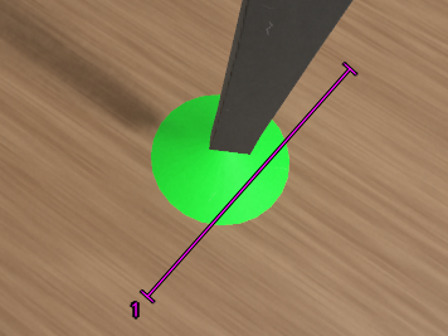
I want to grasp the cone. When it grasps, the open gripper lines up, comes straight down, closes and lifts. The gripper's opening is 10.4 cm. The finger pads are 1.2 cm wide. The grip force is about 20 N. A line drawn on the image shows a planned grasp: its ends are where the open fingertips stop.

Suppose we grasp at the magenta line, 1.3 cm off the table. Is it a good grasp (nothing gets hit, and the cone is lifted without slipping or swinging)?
No
